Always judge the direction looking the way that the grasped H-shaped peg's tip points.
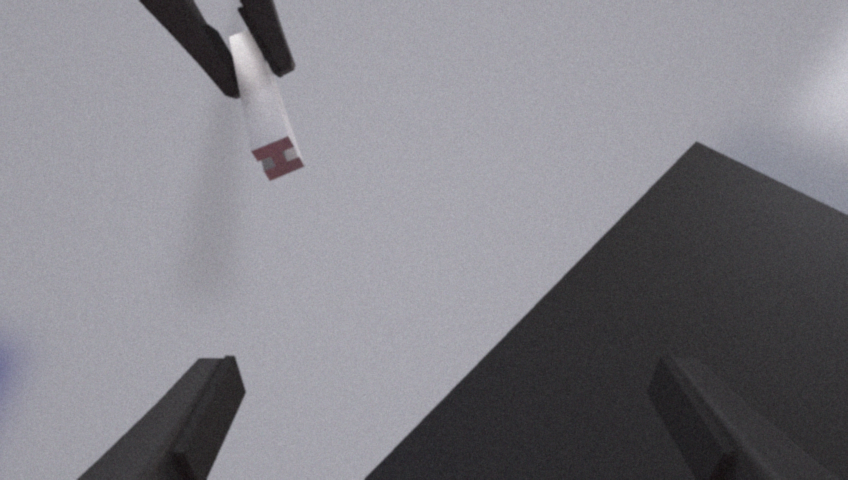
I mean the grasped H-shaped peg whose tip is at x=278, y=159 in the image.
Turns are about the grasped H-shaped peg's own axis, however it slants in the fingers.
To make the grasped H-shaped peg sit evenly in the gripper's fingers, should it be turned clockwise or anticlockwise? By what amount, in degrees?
Clockwise, 5°
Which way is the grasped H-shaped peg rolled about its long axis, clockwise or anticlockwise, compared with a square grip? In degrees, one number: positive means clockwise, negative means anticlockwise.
-5
